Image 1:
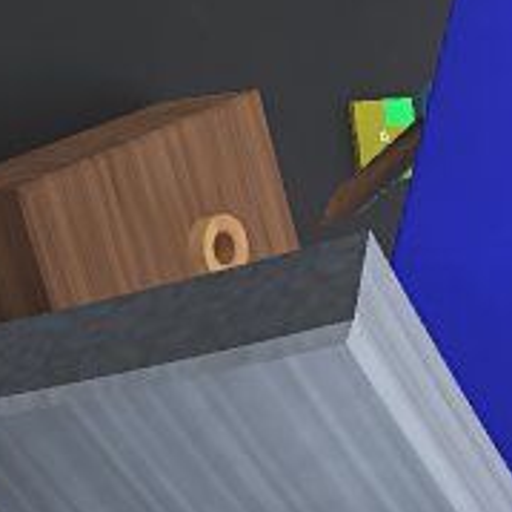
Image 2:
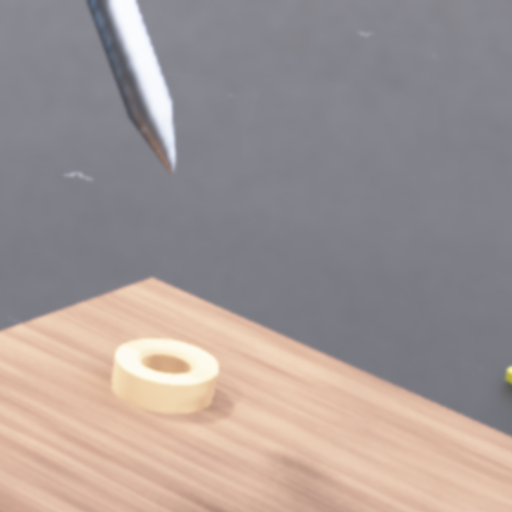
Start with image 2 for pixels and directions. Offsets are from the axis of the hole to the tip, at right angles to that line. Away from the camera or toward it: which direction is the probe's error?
Away from the camera.
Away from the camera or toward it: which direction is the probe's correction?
Toward the camera.
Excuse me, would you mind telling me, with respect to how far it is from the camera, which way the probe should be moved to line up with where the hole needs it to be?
Nearer the camera
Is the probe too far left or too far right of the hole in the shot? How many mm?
Left, 3.3 mm
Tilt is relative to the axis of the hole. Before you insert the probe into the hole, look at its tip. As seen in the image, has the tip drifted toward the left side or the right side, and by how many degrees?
The right side, 29 degrees
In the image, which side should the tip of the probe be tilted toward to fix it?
Left
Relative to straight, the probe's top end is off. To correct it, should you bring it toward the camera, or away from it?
toward
